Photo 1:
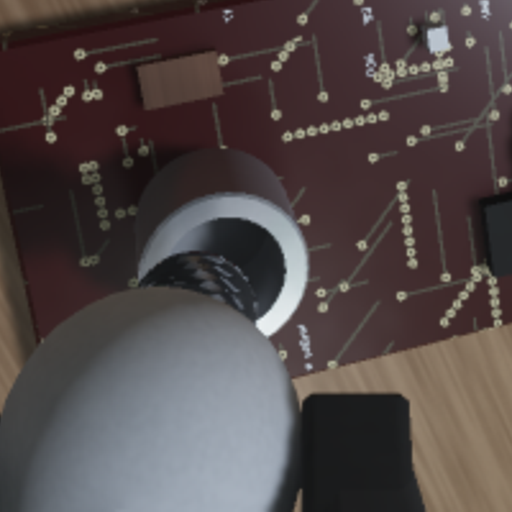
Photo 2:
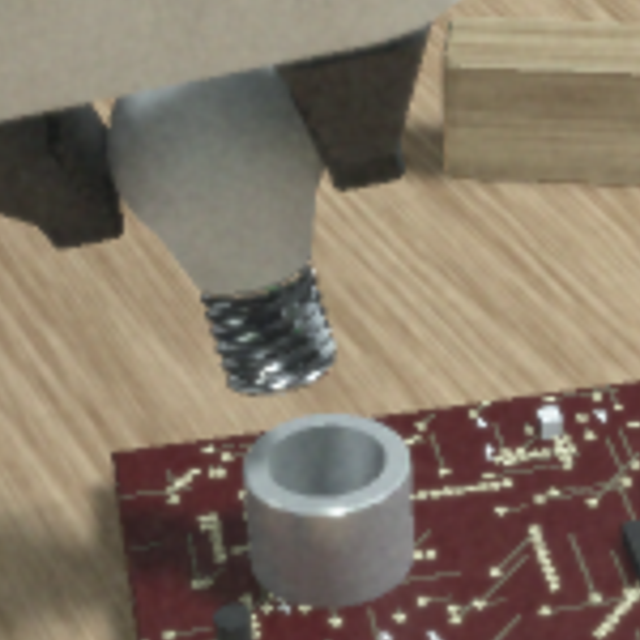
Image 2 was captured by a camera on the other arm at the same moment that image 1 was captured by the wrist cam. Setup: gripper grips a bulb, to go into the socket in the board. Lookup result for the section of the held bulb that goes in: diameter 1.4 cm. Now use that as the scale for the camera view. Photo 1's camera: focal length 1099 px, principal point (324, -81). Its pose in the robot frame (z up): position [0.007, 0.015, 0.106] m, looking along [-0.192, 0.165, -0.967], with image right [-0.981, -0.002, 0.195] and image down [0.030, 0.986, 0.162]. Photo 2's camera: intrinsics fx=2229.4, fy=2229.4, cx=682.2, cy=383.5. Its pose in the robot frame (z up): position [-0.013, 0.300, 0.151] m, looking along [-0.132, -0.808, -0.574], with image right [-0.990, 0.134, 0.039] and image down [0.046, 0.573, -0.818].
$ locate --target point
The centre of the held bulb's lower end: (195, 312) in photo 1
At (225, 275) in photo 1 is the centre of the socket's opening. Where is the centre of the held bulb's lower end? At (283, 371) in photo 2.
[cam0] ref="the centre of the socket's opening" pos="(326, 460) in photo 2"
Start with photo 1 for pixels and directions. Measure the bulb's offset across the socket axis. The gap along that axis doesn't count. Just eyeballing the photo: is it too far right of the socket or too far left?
It's too far left.

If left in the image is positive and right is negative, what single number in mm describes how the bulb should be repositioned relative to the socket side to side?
-4.1 mm

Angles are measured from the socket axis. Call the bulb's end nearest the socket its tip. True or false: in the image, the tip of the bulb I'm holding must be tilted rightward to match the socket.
False

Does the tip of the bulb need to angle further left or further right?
Further left

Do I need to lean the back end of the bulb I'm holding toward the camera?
No.

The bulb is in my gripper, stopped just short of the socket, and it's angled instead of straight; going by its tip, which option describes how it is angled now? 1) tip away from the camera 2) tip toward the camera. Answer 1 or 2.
1

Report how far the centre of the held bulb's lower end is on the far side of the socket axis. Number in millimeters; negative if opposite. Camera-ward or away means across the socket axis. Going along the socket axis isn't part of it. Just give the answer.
-3.0

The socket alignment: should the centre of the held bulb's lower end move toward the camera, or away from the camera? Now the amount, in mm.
away, 3.0 mm
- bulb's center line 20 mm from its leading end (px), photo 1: (168, 395)
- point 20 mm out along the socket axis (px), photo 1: (246, 369)
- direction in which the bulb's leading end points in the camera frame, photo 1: [0.00, -0.01, 1.00]
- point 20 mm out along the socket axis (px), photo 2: (317, 324)
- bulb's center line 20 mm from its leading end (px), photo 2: (239, 220)
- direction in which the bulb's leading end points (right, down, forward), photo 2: [0.17, 0.87, 0.46]
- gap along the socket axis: 12.0 mm
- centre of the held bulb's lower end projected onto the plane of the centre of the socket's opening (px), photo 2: (289, 451)
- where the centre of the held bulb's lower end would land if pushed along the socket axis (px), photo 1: (186, 260)
